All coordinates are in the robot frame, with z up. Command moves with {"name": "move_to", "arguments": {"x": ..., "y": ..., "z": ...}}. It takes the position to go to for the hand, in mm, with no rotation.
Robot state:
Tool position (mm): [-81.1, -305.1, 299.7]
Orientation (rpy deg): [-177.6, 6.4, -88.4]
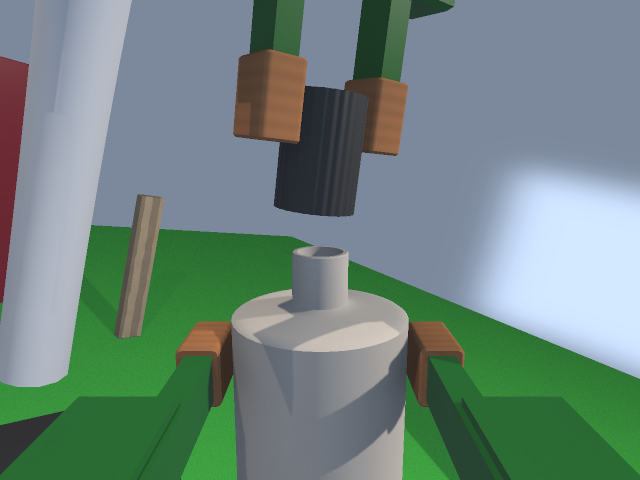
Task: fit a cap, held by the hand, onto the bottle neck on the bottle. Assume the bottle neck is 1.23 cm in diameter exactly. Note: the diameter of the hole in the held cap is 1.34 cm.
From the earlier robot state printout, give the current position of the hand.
[-81.1, -305.1, 299.7]
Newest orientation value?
[-177.6, 6.4, -88.4]
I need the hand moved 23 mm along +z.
{"name": "move_to", "arguments": {"x": -81.1, "y": -305.1, "z": 322.7}}
